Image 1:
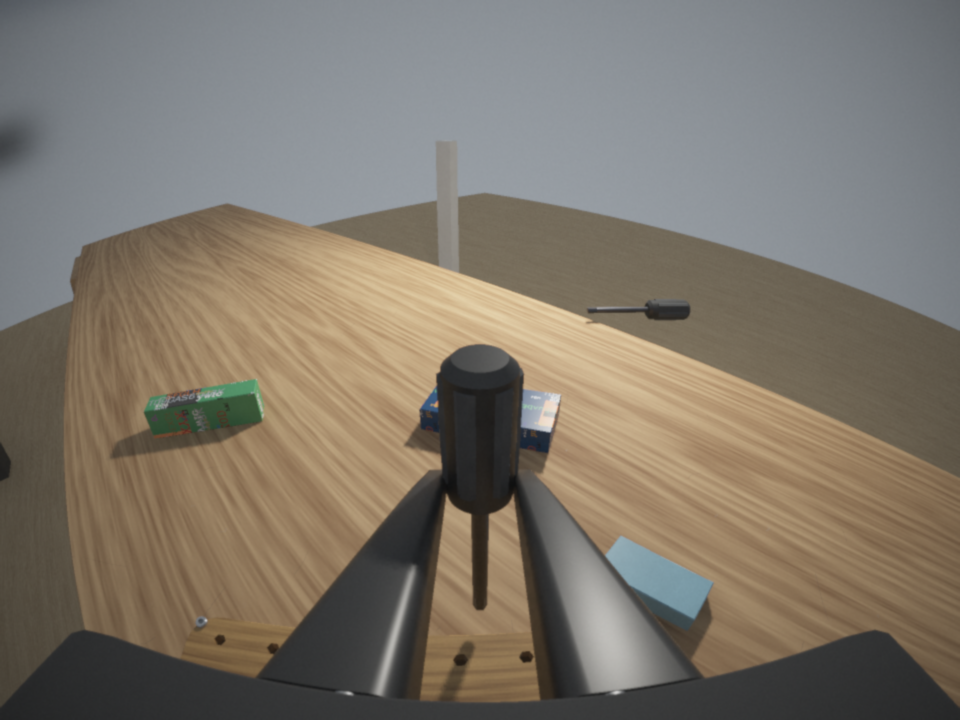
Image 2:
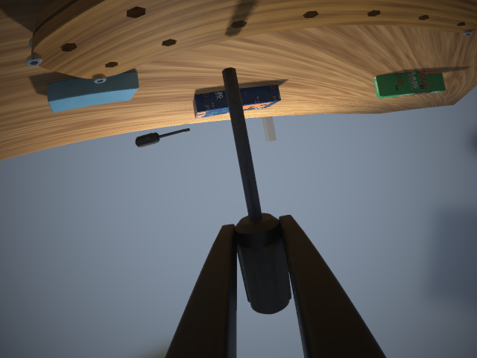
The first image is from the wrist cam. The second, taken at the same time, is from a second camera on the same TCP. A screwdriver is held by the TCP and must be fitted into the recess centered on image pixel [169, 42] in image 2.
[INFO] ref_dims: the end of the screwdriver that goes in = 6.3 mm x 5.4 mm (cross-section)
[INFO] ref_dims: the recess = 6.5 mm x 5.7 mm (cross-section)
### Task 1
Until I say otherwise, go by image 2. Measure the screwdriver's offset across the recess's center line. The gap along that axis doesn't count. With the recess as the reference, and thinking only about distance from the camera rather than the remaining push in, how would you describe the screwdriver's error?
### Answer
Further from the camera than the target
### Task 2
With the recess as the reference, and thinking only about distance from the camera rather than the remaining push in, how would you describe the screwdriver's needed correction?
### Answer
Closer to the camera
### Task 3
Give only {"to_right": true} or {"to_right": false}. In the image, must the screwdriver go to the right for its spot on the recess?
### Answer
{"to_right": false}
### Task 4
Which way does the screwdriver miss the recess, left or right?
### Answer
right
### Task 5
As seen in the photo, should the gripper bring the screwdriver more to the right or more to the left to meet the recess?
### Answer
It should bring it more to the left.
